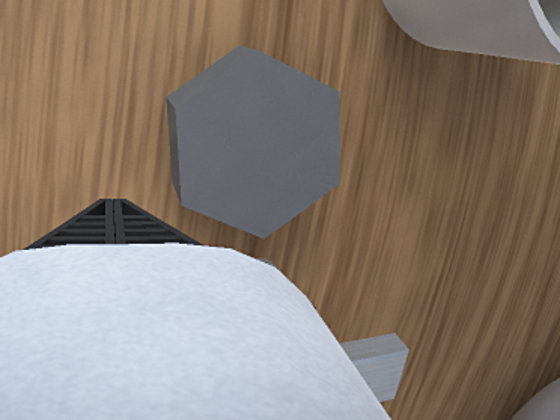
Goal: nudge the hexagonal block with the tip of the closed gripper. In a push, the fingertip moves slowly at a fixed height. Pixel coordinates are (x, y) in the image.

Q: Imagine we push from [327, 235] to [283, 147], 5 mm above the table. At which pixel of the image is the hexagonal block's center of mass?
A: [252, 140]

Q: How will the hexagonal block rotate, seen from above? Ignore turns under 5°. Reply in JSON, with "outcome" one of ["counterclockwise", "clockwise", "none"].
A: {"outcome": "counterclockwise"}
